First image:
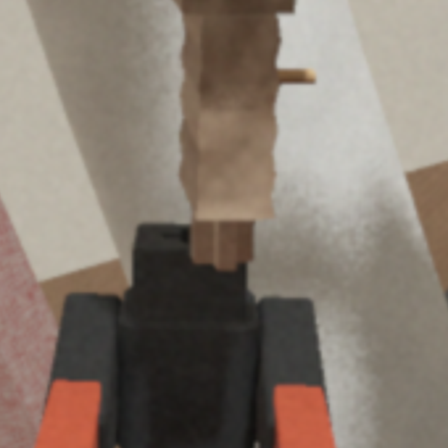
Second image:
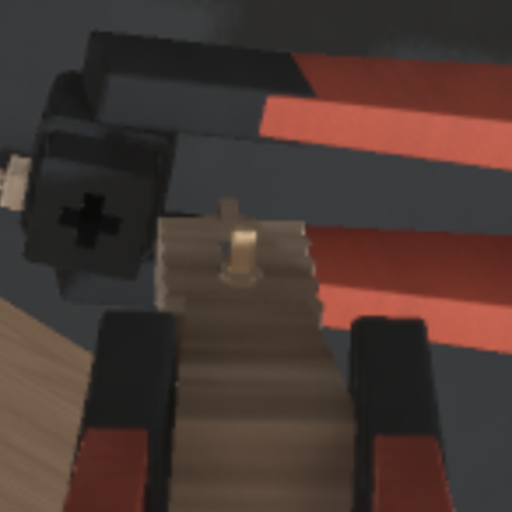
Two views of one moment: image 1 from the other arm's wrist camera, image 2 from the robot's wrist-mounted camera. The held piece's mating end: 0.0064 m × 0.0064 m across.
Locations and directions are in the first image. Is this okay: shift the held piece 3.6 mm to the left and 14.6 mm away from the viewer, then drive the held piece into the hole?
Not yet. Tilt the held piece's rear end 5.0 degrees away from the viewer, pivoting on its leading end. Twist it 7.4 degrees clockwise, as seen from its rear end. Then make that move, and push it straight in.
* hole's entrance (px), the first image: (190, 236)
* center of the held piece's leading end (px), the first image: (222, 259)
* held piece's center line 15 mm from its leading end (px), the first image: (226, 121)
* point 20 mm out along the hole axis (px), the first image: (194, 64)
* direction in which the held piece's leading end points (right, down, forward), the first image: [-0.02, 0.97, 0.23]
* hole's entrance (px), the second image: (89, 221)
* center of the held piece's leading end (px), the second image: (225, 223)
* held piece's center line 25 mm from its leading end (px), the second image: (241, 338)
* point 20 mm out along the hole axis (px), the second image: (69, 307)
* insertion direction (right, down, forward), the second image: [-0.01, -0.32, 0.95]
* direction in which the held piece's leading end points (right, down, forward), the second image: [-0.10, -0.33, 0.94]
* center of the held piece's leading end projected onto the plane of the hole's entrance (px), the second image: (225, 219)
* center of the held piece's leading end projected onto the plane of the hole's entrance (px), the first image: (221, 270)
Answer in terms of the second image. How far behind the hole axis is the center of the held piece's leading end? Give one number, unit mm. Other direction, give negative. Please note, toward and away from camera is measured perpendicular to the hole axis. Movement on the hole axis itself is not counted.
-2.6
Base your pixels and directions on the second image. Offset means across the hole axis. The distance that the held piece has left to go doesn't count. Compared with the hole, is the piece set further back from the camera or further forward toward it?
Further forward
